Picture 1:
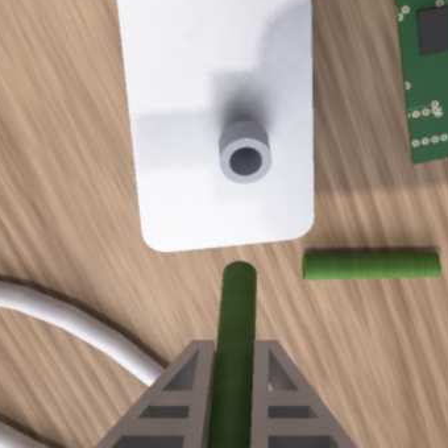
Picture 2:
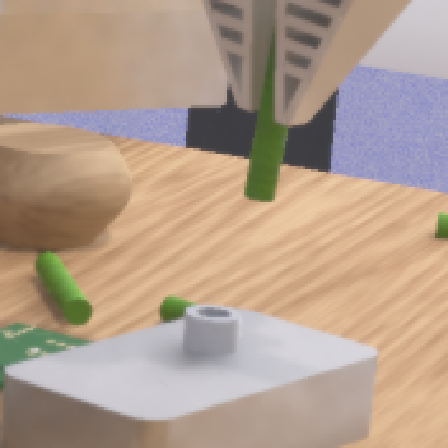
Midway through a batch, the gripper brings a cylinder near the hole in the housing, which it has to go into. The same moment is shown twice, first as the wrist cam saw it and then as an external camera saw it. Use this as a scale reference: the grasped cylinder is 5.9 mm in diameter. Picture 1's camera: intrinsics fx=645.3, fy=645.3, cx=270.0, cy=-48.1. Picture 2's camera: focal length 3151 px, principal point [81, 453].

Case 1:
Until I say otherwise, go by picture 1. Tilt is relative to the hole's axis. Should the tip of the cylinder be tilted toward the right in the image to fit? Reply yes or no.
no
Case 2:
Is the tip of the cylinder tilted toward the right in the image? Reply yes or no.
yes
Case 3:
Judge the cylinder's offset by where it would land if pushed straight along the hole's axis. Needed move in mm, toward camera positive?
7 mm
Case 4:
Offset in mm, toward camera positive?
-7 mm
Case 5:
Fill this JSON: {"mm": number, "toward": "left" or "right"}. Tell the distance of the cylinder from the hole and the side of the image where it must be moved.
{"mm": 3, "toward": "right"}
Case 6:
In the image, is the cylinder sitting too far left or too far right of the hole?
Left
